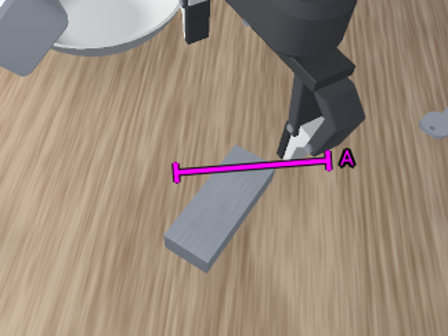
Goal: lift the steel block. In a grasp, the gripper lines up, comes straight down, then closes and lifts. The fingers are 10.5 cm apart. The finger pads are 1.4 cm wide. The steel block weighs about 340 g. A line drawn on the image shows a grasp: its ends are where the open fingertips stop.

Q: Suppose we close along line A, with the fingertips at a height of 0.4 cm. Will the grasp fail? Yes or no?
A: Yes
